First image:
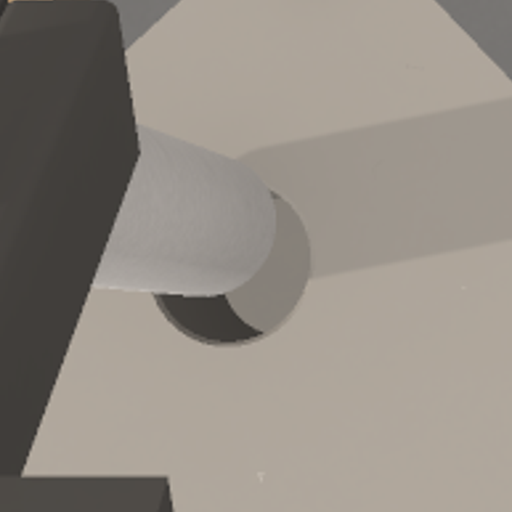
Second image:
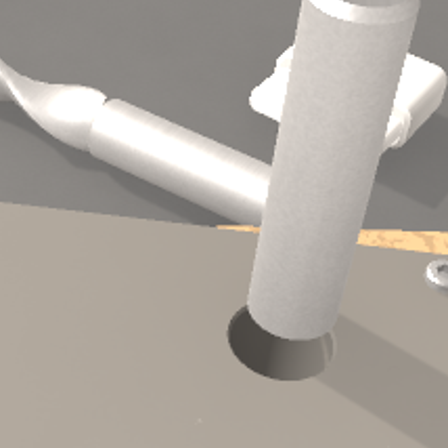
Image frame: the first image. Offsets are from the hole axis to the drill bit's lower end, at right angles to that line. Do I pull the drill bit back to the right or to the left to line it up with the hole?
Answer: right

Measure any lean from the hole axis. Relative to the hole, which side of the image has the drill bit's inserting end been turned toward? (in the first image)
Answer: Right

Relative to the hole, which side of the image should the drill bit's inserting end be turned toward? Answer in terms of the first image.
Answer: Left

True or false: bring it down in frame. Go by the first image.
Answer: True

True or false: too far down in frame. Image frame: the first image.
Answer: False
